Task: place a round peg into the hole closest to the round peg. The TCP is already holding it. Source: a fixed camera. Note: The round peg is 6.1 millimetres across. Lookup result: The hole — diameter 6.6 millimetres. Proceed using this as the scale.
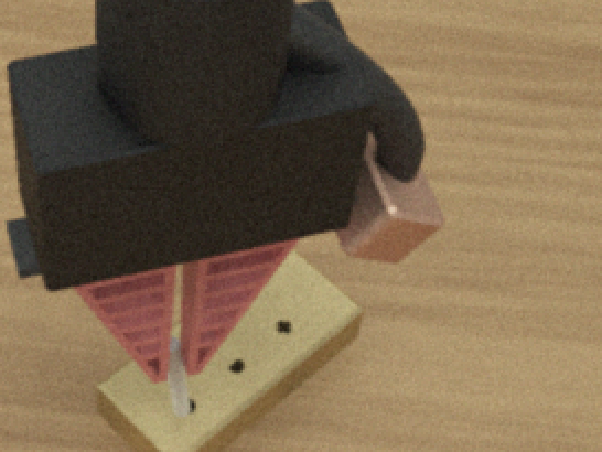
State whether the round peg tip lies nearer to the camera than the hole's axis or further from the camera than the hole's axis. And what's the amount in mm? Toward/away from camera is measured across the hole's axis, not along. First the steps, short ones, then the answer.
Leading end at x=181, y=409, hole at x=187, y=406
Gap along the axis ≈ 0.5 mm
Pushed straight in, it lands at x=181, y=409
Its miss has a component of 4.3 px nearer to the camera
Scale that way ≈ 2.46 px/mm
Offset = 4.3 / 2.46 = 1.7 mm
Answer: Nearer, 1.7 mm
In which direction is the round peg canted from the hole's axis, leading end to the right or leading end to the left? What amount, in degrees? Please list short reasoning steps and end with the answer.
Leading end at x=181, y=409
30 mm back along its center line: x=175, y=371
If it were straight, that would be at x=184, y=369
The difference has a component of 9.1 px to the left
At about 2.88 px/mm, that's 9.1 / 2.88 = 3.2 mm
Its tail end leans asin(3.2 / 30) = 6° that way, so its leading end points to the right
Answer: Right, 6°
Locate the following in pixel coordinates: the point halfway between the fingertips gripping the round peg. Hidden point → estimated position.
x=173, y=367
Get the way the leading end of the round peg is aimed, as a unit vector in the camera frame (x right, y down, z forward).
[0.14, 0.58, 0.80]
